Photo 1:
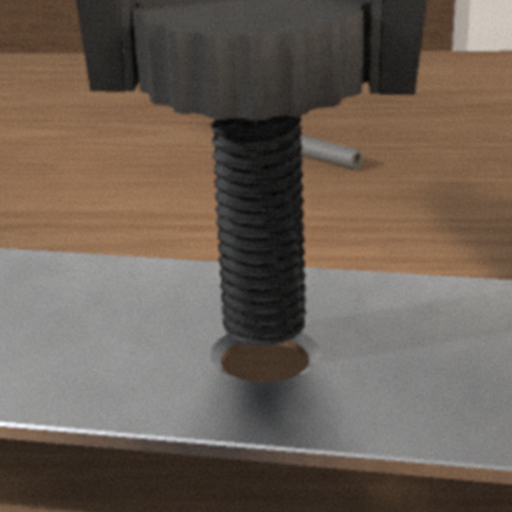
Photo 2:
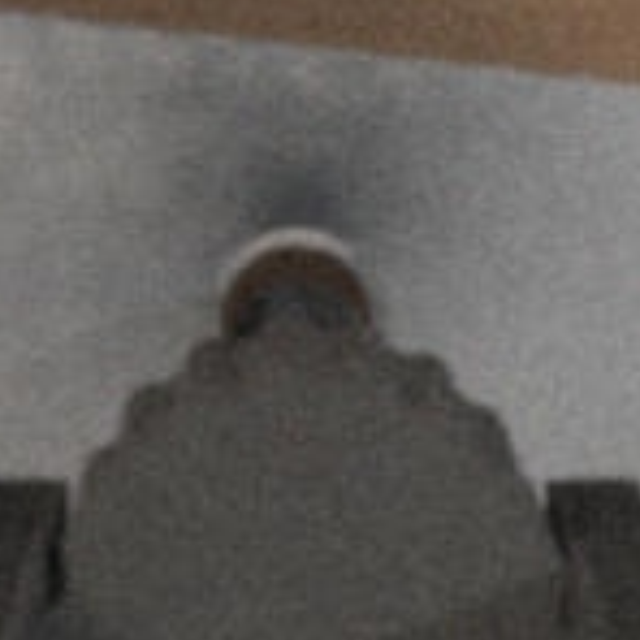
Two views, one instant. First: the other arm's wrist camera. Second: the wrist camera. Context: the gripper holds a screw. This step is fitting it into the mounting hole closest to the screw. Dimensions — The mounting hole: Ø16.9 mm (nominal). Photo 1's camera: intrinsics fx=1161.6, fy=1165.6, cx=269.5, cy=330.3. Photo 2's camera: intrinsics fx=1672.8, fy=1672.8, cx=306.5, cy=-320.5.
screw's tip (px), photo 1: (264, 325)
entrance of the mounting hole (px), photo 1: (265, 352)
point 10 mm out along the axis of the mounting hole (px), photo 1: (264, 305)
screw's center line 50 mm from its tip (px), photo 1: (254, 65)
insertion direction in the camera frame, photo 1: [0.02, 0.87, 0.49]
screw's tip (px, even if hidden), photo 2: (297, 352)
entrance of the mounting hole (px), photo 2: (296, 323)
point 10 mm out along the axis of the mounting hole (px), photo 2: (296, 358)
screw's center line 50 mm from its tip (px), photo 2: (306, 574)
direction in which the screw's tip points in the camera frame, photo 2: [-0.02, 0.05, 1.00]
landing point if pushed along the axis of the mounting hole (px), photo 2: (296, 334)
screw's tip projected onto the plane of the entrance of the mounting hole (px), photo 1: (265, 349)

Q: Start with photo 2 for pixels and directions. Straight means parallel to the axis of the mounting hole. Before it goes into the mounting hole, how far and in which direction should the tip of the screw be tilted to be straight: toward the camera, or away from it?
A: 2° toward the camera

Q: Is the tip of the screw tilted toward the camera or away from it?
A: away

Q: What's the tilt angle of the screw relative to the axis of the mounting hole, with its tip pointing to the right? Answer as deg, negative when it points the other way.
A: -1
